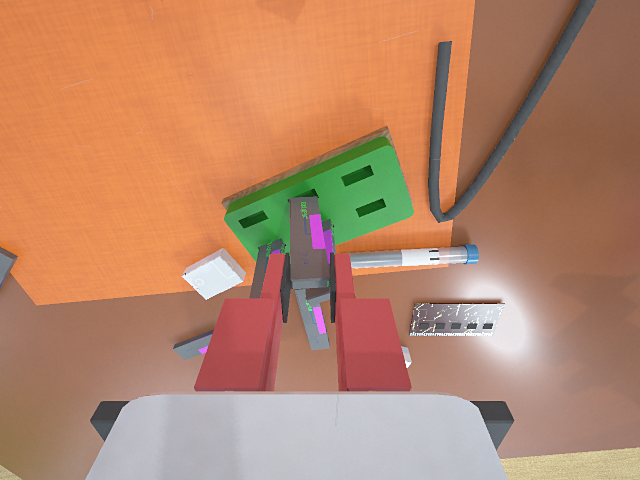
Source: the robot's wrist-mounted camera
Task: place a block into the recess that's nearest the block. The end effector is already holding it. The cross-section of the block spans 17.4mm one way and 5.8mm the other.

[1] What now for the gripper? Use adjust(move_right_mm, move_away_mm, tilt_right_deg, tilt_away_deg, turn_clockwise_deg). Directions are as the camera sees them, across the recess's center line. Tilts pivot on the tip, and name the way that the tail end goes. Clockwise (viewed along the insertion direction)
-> adjust(-0.2, -0.5, -3, 1, -25)
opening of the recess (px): (303, 198)
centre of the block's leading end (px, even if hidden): (303, 200)
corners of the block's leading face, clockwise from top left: (290, 198), (316, 197), (316, 203), (290, 204)
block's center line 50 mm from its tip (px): (307, 249)
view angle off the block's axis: 30 degrees
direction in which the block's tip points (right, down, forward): [-0.08, -0.59, 0.80]
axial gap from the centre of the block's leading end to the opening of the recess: 2 mm
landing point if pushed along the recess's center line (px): (303, 199)
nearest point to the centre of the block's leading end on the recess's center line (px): (303, 200)
